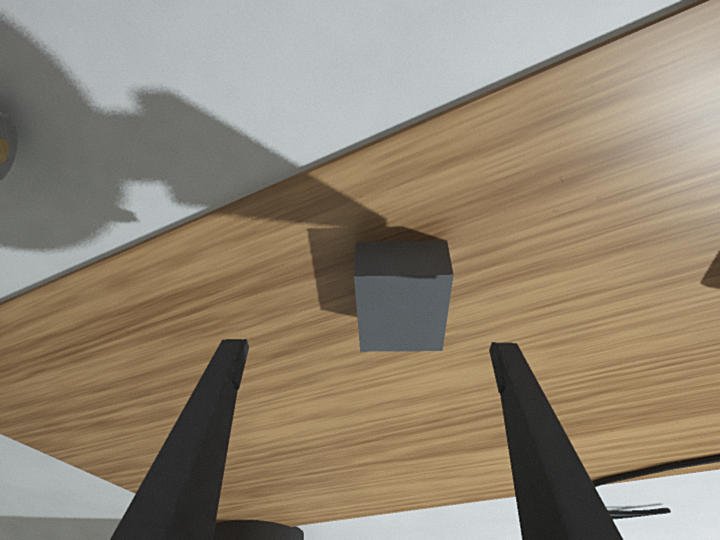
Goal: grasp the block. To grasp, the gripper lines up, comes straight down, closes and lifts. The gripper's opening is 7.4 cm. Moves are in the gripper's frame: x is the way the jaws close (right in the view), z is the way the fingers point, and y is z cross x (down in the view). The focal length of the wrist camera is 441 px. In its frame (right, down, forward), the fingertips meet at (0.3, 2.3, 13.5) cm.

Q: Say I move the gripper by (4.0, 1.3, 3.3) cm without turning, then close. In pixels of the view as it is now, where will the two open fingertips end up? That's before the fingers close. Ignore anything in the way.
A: (376, 294) and (572, 296)

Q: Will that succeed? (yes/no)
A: no
